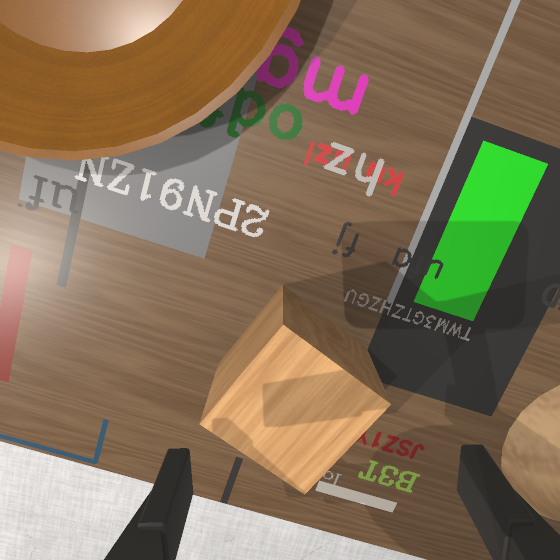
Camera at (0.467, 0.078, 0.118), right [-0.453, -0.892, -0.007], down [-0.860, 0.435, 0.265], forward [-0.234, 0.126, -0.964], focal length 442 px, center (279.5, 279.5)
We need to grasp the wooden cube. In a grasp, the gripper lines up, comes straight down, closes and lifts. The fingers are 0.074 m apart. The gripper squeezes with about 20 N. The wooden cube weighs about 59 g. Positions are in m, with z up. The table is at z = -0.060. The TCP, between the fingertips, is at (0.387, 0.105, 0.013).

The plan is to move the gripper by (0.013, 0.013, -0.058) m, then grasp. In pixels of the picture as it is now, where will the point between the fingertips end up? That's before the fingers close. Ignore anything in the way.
(268, 357)

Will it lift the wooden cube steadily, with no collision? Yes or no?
No

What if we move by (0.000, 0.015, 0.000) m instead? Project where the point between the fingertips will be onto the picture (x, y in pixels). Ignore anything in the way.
(277, 489)

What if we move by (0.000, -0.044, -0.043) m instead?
(423, 341)
